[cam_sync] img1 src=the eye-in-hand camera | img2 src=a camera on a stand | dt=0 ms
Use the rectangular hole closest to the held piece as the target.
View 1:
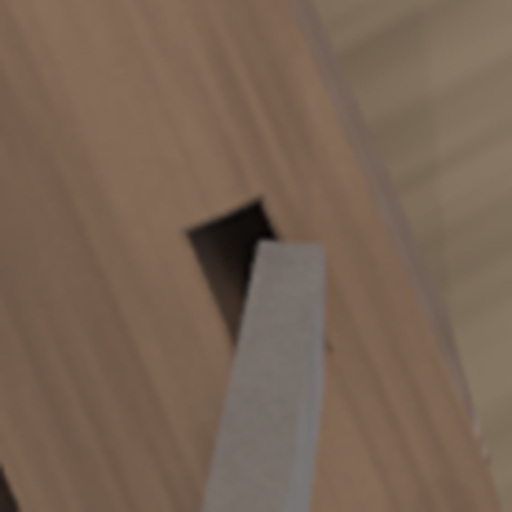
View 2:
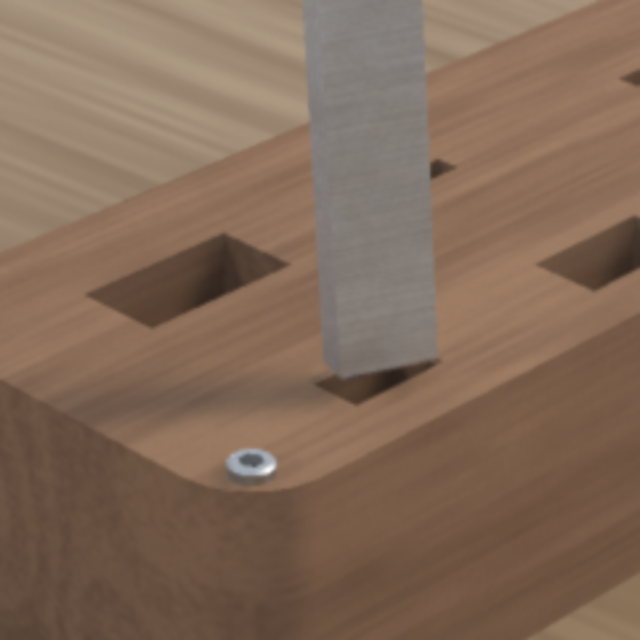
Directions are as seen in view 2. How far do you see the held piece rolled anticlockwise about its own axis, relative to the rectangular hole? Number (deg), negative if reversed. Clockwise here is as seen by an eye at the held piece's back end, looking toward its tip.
-24

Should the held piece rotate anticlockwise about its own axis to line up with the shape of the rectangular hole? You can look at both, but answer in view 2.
Yes

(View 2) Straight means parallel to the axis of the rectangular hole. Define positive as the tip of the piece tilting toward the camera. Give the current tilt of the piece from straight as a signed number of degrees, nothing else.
5

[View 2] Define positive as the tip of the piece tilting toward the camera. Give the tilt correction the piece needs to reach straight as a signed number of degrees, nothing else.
-5

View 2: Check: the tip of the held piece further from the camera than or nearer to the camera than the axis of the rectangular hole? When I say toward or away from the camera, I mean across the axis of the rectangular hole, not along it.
Nearer

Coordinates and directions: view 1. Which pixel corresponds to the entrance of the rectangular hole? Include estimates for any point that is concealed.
(255, 292)

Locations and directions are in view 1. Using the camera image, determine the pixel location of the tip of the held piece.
(292, 312)

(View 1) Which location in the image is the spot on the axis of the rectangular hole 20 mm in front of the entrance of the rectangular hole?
(261, 394)

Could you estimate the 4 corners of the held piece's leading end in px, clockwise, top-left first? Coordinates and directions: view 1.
(260, 239), (324, 241), (323, 385), (260, 382)

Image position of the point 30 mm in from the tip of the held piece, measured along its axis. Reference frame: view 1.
(261, 494)

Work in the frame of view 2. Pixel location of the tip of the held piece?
(380, 363)

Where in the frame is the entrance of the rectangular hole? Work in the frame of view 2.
(375, 371)

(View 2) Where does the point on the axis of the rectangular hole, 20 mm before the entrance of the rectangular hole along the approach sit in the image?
(379, 204)

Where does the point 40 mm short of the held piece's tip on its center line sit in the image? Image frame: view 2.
(362, 5)

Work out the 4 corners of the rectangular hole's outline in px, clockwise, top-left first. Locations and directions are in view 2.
(312, 380), (394, 340), (437, 361), (356, 402)

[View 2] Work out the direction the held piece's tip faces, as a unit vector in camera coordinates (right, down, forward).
[0.03, 0.90, 0.44]

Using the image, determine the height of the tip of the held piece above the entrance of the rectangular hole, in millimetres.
2.6 mm

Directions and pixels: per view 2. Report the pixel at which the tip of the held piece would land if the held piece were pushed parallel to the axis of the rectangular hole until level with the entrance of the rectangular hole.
(380, 384)

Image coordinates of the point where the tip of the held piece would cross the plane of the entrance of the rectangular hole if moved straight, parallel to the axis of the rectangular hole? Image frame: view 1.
(290, 300)
